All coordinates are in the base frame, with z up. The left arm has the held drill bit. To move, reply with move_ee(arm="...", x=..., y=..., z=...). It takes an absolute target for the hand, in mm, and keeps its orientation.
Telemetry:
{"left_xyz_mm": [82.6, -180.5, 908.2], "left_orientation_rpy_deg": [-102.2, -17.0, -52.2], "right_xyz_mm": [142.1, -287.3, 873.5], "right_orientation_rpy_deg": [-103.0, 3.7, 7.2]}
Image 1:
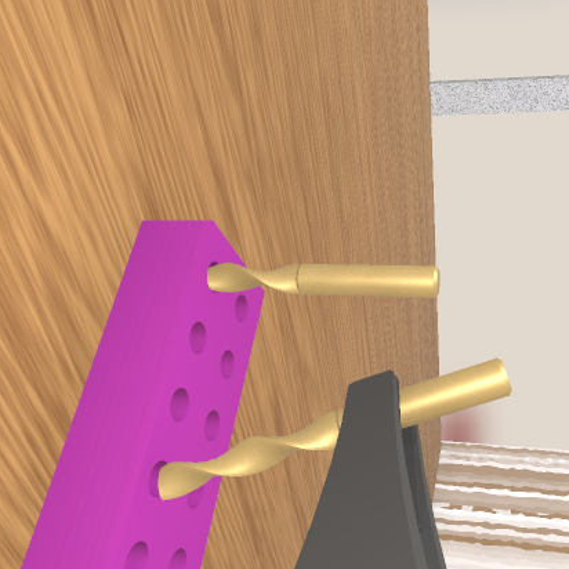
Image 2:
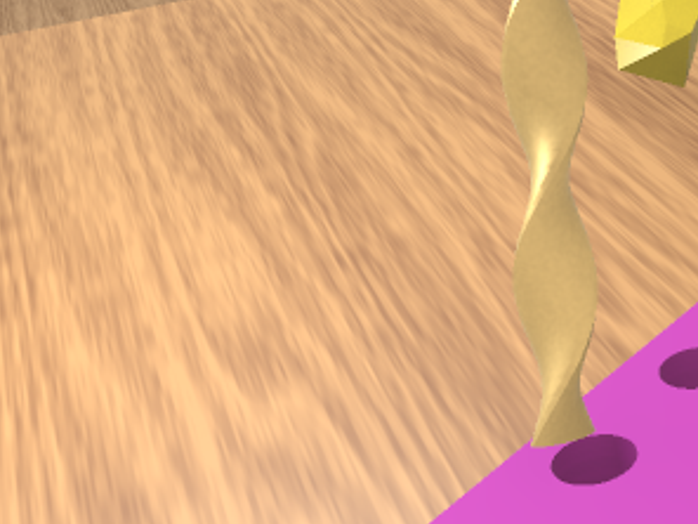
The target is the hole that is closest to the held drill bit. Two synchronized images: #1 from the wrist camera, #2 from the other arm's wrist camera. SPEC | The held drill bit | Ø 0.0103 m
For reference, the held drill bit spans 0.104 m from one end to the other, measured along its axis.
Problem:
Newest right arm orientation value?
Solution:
[-103.0, 3.7, 7.2]
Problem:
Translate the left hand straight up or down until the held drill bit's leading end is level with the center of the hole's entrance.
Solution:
move_ee(arm="left", x=82.6, y=-180.5, z=904.7)
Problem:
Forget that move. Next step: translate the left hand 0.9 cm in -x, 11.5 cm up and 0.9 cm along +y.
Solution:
move_ee(arm="left", x=73.6, y=-171.5, z=1023.2)
